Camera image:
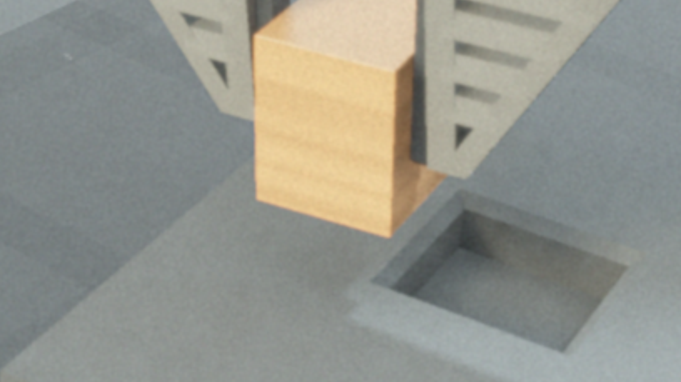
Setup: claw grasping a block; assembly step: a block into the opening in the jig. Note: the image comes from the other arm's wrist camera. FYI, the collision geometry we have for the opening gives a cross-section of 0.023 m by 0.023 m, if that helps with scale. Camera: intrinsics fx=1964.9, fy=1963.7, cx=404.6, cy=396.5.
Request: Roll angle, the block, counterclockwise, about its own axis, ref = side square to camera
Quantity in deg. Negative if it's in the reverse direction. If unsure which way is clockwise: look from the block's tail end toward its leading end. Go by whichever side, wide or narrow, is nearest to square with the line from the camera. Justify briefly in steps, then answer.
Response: Across its leading end, its midline runs from [292, 166] to [422, 203]
Square to the camera, that would run from [283, 183] to [429, 186]
So it's rolled about 26° clockwise
Answer: -26
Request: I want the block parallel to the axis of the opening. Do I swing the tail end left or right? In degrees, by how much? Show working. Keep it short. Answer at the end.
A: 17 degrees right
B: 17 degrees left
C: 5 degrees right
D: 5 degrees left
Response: Leading end at [356, 184]
20 mm back along its center line: [359, 29]
If it were straight, that would be at [374, 30]
The difference has a component of 14.7 px left
At about 9.01 px/mm, that's 14.7 / 9.01 = 1.6 mm
Its tail end leans asin(1.6 / 20) = 5° that way, so its leading end points right
Answer: C
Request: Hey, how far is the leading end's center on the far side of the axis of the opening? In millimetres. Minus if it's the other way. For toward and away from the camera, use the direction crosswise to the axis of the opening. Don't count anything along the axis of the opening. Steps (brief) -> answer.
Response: Leading end at [356, 184], opening at [512, 267]
Gap along the axis ≈ 12.0 mm
Pushed straight in, it lands at [346, 269]
Its miss has a component of 25.5 px towards the camera
Scale that way ≈ 4.51 px/mm
Offset = 25.5 / 4.51 = 5.7 mm
Answer: -5.7
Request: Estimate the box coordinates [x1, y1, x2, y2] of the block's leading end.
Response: [256, 134, 453, 238]
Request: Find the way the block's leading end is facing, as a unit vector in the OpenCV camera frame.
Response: [-0.03, 0.80, 0.61]
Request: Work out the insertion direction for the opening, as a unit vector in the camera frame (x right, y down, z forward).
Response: [-0.11, 0.79, 0.60]
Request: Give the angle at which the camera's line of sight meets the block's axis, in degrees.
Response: 59
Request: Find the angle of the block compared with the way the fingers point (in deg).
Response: 0
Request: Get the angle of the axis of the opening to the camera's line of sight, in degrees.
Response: 57
